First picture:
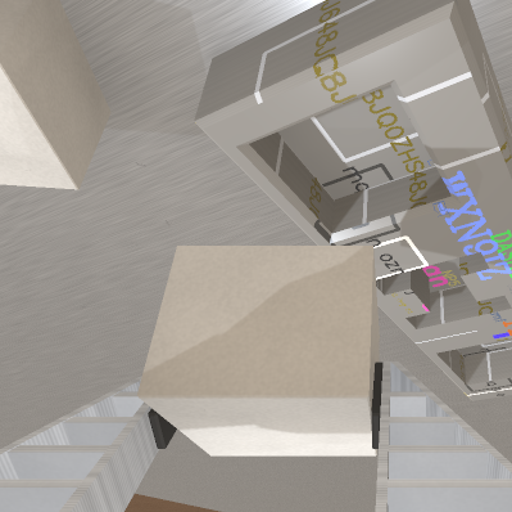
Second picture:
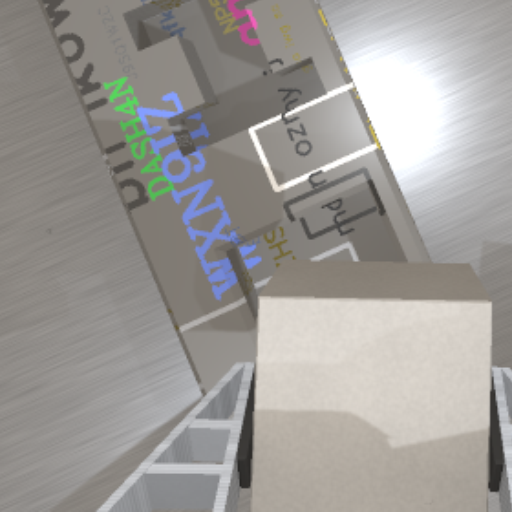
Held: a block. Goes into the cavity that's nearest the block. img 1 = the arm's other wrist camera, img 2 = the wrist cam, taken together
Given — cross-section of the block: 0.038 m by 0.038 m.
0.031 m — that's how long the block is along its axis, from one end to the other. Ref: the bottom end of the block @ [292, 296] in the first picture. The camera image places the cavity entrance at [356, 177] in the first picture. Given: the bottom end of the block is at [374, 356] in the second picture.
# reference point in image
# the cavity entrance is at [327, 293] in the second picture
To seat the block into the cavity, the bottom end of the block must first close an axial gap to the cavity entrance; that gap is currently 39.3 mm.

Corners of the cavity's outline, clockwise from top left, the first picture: [247, 149], [390, 90], [452, 201], [331, 238]
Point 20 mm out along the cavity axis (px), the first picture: [352, 236]
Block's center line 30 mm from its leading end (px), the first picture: [277, 426]
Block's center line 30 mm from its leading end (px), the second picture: [372, 417]
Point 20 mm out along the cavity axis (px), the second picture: [320, 314]
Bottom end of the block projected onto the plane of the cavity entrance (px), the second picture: [375, 305]
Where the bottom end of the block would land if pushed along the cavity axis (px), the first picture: [308, 168]
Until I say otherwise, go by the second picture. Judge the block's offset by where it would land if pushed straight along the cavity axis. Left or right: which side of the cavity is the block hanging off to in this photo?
right
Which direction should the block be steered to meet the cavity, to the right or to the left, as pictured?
It should be steered to the left.
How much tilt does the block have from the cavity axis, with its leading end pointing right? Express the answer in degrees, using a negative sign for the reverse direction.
0
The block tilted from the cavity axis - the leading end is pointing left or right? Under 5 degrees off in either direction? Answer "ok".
ok
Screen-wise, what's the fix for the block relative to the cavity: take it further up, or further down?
Take it further up on the screen.
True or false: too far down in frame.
True
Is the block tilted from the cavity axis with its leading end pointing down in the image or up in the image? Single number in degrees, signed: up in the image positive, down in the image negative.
0
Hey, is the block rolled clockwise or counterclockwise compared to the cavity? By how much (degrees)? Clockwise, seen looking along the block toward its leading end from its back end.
Clockwise, 25 degrees
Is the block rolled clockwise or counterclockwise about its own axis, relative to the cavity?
Clockwise
